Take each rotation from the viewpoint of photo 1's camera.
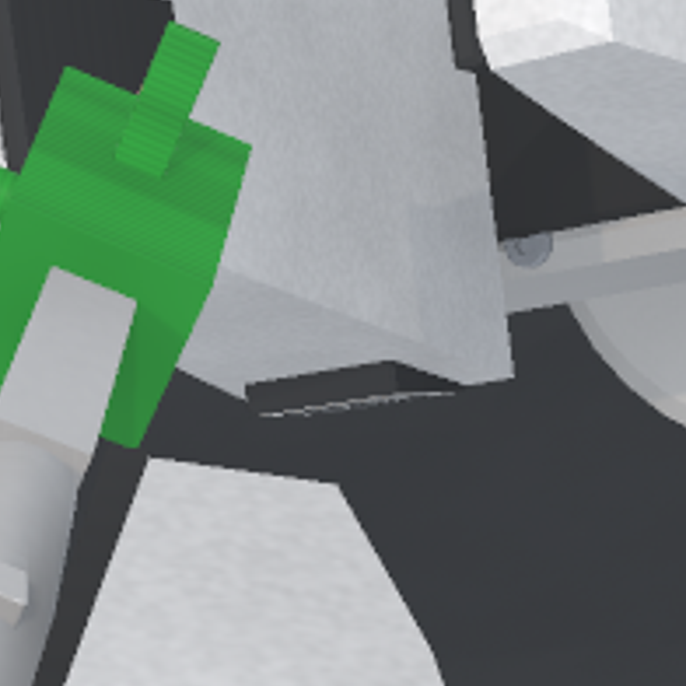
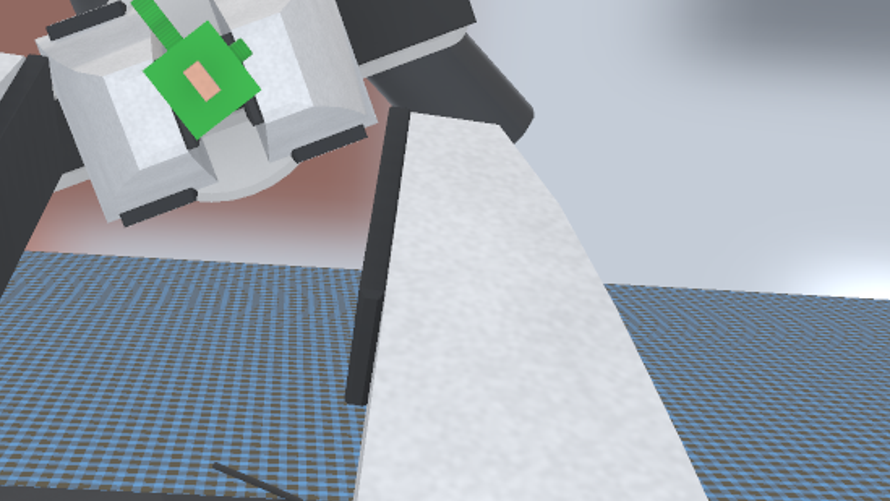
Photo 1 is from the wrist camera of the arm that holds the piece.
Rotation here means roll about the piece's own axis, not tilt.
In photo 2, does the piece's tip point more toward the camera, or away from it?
toward
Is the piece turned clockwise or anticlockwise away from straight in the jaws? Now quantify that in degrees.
18° clockwise
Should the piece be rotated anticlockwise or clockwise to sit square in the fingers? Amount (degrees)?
18° anticlockwise
